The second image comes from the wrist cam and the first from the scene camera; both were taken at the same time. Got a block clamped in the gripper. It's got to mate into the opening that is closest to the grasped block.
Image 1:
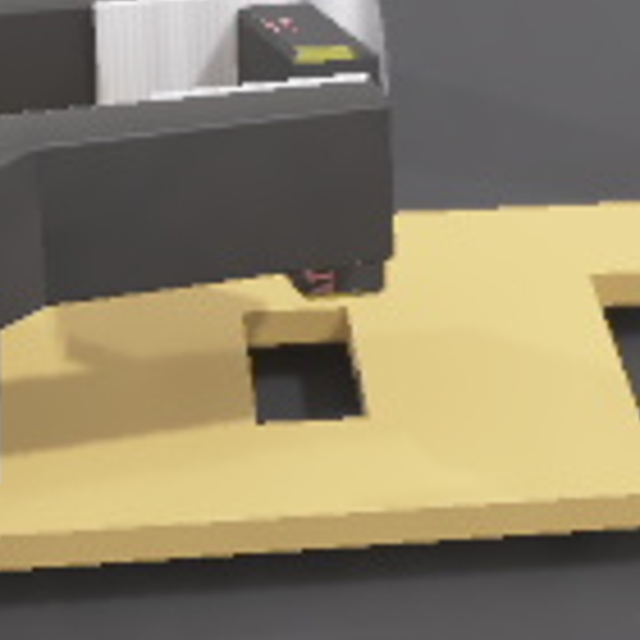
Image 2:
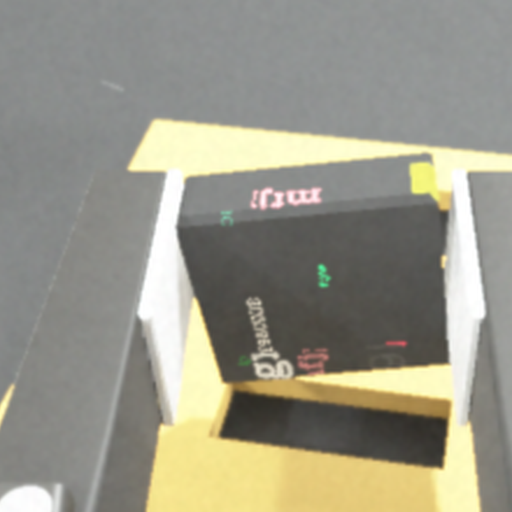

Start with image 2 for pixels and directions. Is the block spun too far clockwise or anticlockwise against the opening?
anticlockwise
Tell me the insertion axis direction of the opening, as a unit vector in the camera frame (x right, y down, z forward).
[0.00, 0.72, 0.69]
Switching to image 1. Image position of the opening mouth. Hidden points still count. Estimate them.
(303, 363)
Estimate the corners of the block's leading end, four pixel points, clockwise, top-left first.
(252, 241), (318, 235), (377, 294), (308, 301)
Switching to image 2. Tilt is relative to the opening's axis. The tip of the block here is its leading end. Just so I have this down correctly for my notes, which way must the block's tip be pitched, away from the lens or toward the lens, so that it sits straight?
Away
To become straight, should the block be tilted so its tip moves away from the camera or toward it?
It should be tilted so its tip moves away from the camera.
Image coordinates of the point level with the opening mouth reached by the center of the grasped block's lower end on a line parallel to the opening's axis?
(337, 410)
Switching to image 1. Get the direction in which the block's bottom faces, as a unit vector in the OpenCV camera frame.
[-0.02, 0.96, 0.27]
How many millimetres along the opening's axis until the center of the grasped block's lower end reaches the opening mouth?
13 mm
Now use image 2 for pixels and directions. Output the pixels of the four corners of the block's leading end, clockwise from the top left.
(235, 340), (440, 323), (444, 365), (230, 382)
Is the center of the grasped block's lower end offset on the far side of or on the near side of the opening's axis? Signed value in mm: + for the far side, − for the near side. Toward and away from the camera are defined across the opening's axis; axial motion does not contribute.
1
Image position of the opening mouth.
(332, 417)
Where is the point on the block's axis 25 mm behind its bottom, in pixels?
(310, 211)
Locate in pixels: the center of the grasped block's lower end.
(336, 352)
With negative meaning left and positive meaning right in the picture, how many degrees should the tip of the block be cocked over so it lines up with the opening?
-7.0°
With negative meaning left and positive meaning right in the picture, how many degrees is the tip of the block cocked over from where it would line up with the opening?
7.0°
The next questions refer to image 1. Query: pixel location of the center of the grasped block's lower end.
(313, 267)
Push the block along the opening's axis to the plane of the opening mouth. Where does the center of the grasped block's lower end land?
(316, 364)
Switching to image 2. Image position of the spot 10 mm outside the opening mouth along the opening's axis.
(331, 372)
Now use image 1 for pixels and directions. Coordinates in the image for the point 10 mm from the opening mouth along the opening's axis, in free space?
(301, 286)
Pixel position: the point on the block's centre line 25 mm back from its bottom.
(306, 62)
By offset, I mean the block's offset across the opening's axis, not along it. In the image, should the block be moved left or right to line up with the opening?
Left
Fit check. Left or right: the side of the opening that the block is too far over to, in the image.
Right
